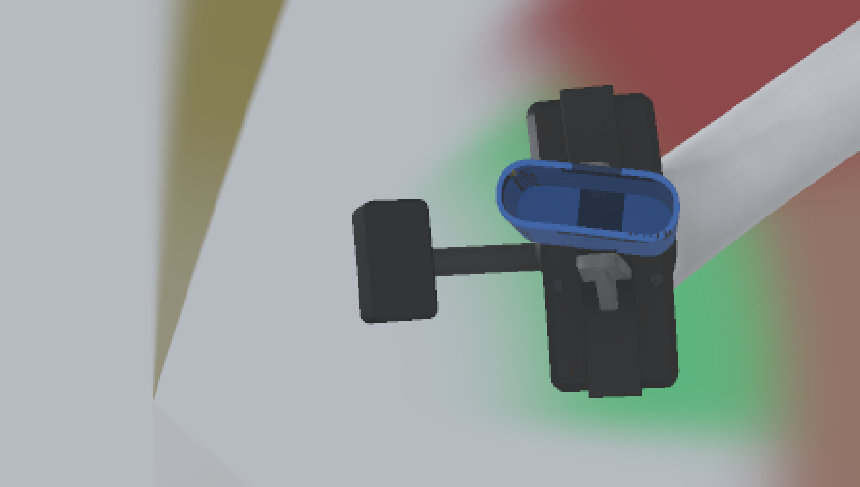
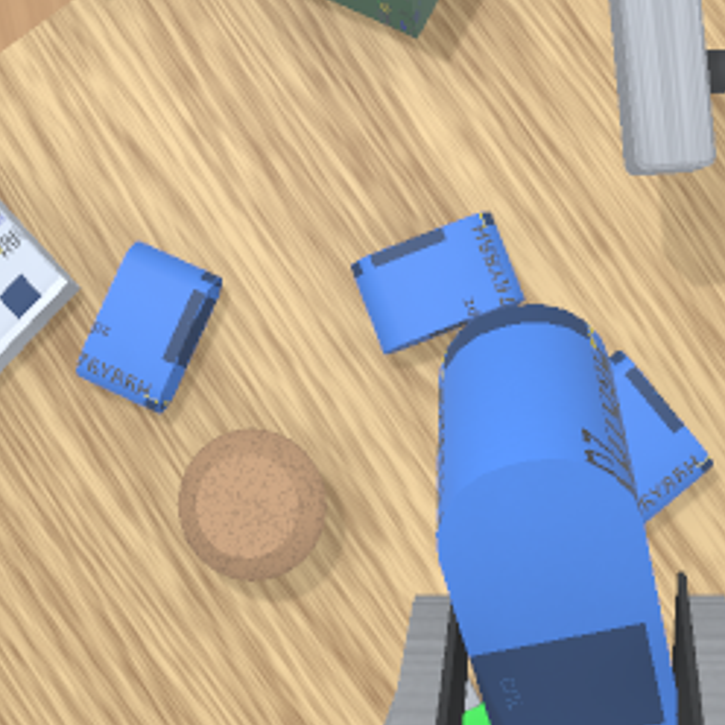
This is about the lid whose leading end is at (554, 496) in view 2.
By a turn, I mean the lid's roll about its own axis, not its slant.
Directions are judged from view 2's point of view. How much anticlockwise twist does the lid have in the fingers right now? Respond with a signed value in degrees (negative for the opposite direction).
11
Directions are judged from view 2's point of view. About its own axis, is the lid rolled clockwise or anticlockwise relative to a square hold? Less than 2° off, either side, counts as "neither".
anticlockwise
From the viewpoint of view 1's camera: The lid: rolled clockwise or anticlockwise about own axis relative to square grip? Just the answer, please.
clockwise
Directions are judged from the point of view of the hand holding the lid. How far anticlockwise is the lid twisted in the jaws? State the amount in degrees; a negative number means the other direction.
11
